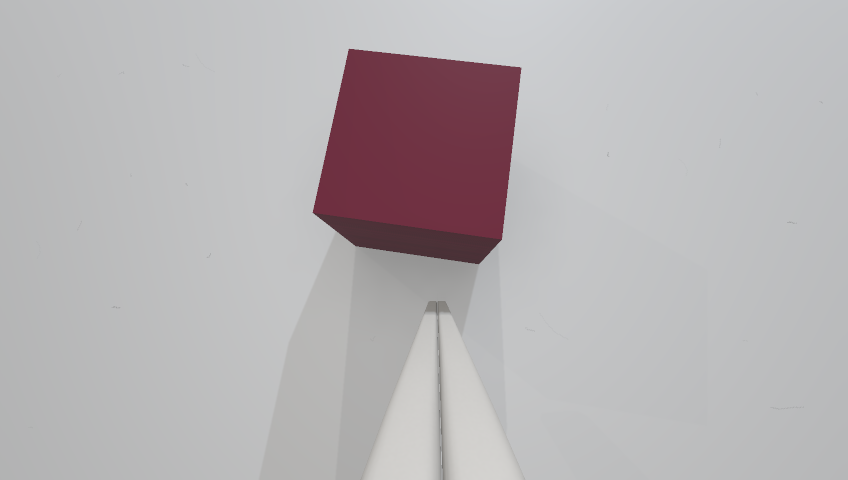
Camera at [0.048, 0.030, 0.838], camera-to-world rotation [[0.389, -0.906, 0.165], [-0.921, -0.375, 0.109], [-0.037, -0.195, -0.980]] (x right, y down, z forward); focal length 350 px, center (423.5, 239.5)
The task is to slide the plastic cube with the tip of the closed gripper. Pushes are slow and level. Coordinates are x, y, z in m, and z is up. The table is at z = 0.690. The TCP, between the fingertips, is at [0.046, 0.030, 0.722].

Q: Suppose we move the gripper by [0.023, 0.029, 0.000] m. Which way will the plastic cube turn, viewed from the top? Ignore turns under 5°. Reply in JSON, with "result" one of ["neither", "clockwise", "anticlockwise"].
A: {"result": "clockwise"}

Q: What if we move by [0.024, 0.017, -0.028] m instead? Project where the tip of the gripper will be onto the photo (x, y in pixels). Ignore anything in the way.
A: [422, 244]

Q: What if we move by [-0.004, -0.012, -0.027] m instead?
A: [461, 337]

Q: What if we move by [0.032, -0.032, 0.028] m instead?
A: [604, 246]

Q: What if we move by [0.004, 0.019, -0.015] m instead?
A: [393, 283]

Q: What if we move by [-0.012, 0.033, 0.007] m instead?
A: [322, 308]

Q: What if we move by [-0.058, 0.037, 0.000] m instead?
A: [252, 445]
